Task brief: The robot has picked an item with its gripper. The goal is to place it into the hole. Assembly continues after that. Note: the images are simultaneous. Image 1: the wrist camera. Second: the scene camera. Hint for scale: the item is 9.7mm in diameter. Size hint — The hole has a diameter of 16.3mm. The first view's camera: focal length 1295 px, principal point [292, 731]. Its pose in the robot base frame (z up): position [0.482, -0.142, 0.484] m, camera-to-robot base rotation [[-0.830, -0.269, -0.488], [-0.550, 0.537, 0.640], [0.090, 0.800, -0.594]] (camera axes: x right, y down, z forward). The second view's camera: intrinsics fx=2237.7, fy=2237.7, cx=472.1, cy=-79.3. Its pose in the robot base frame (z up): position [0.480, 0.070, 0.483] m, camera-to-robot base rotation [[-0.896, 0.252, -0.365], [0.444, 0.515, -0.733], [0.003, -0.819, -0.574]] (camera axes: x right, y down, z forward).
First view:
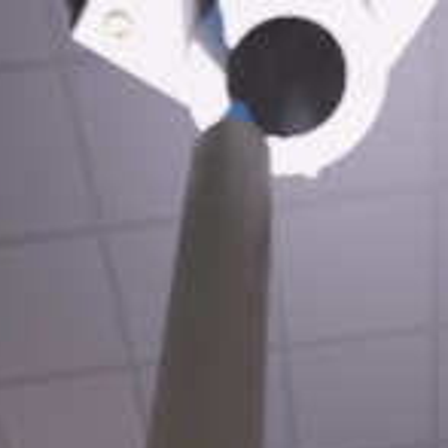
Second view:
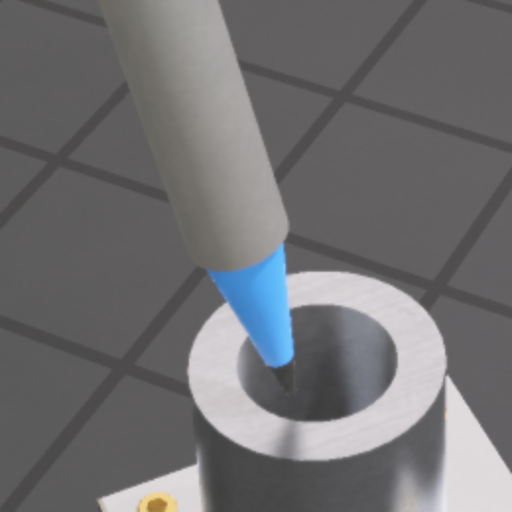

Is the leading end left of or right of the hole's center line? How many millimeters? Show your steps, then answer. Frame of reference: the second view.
Leading end at [291, 393], hole at [317, 361]
Gap along the axis ≈ 2.1 mm
Pushed straight in, it lands at [292, 408]
Its miss has a component of 27.7 px left
Scale that way ≈ 10.07 px/mm
Offset = 27.7 / 10.07 = 2.8 mm
Answer: 2.8 mm left
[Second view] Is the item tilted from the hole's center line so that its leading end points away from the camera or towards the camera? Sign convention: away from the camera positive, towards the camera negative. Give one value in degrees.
-2
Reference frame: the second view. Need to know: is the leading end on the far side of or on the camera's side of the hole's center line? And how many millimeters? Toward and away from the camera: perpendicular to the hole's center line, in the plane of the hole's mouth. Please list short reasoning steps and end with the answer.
The second view: leading end at [291, 393], hole at [317, 361]
The first view: leading end at [237, 99], hole at [286, 79]
Let g be the gap along the axis, d the offset away from the second view's camera, and s the offset to the right in the second view
s ≈ -2.7 mm
In the second view it looks -2.9 mm out along the axis: 0.69 g + 0.72 d + 0.01 s = -2.9
In the first view it looks -6.7 mm across the axis (right is positive): 0.9 d + 0.44 s = -6.7
Solving: g = 2.2 mm, d = -6.1 mm
Answer: 6.1 mm to the camera's side
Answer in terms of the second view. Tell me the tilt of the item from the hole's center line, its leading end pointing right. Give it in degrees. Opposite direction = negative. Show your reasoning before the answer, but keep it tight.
Leading end at [291, 393]
30 mm back along its center line: [213, 164]
If it were straight, that would be at [277, 162]
The difference has a component of 63.4 px left
At about 11.12 px/mm, that's 63.4 / 11.12 = 5.7 mm
Its tail end leans asin(5.7 / 30) = 11° that way, so its leading end points right
Answer: 11
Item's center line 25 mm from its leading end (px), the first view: [231, 172]
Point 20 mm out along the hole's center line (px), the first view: [301, 162]
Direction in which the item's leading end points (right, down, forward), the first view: [0.00, -0.69, 0.72]
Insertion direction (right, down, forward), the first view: [-0.09, -0.80, 0.59]
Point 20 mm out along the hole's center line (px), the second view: [309, 213]
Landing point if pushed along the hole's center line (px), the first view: [236, 91]
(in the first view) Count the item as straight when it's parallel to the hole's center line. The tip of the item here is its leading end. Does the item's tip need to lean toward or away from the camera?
It needs to lean toward the camera.
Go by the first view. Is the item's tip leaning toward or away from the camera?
It's leaning away from the camera.
